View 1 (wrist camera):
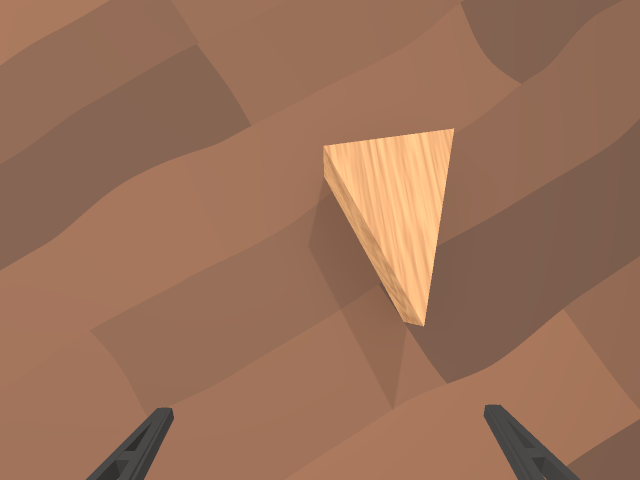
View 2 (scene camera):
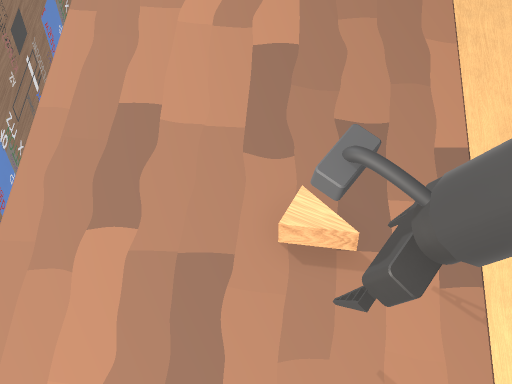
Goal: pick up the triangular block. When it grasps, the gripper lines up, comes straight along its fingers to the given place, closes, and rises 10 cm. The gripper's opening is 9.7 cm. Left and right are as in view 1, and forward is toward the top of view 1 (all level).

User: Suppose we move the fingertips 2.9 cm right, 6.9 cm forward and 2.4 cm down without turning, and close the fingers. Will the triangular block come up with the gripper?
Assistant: Yes.

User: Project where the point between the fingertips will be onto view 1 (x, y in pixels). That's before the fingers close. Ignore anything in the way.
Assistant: (397, 216)

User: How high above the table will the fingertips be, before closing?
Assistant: 2.6 cm

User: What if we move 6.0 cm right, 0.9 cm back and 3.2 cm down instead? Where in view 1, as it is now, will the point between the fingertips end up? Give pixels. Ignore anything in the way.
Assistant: (478, 412)

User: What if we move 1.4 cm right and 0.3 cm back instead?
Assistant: (371, 422)

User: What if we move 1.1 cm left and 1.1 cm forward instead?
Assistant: (294, 373)
